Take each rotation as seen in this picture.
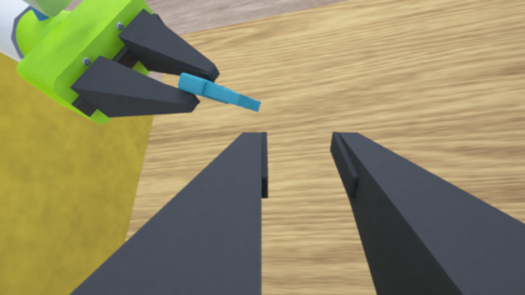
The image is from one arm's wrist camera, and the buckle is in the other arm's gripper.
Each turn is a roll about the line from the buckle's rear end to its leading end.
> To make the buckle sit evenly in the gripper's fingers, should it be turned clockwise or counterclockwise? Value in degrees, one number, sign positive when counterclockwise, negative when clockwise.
-28
